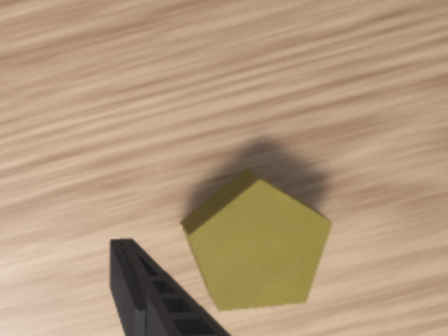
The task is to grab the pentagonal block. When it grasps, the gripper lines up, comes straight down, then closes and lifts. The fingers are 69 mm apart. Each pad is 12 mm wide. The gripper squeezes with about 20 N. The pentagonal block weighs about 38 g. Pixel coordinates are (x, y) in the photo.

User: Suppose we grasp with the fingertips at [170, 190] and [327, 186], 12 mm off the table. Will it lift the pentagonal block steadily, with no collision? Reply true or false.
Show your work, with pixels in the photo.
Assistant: Way in: clear.
The fingers overlap it by 4 mm from their tips.
They meet a corner or a slope.
That's too steep for friction to hold.
Answer: false
